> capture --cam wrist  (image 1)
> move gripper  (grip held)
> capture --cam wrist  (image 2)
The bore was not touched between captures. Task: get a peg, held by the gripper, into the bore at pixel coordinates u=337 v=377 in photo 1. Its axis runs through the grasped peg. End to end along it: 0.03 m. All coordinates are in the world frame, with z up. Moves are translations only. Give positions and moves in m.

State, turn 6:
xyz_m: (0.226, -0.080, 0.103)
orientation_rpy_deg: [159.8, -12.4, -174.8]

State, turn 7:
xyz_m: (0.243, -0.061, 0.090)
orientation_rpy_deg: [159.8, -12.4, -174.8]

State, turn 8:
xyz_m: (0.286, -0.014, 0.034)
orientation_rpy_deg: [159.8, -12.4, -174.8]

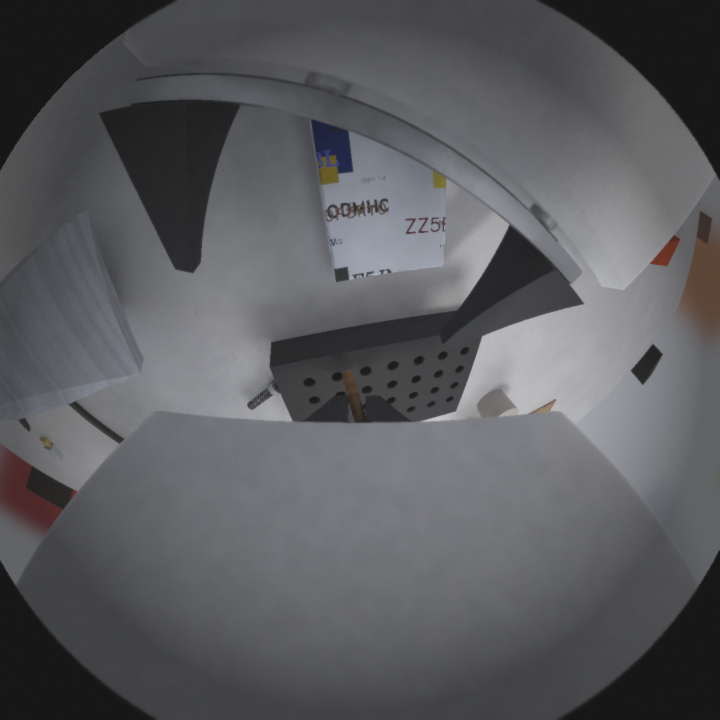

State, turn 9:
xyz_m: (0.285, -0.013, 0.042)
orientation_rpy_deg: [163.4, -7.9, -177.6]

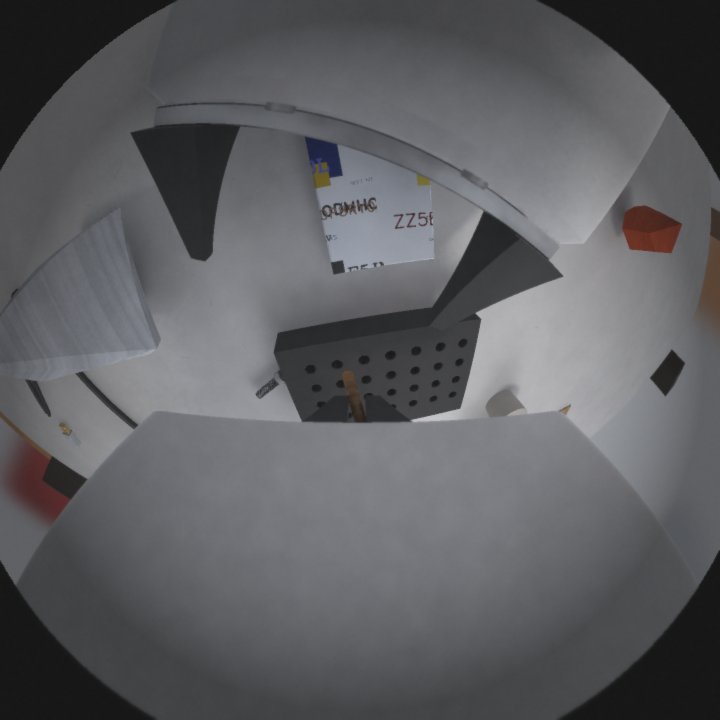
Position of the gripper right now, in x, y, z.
(0.285, -0.013, 0.042)
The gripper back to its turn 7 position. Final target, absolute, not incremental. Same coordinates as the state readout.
(0.243, -0.061, 0.090)
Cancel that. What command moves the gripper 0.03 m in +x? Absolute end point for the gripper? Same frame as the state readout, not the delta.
(0.315, -0.013, 0.042)
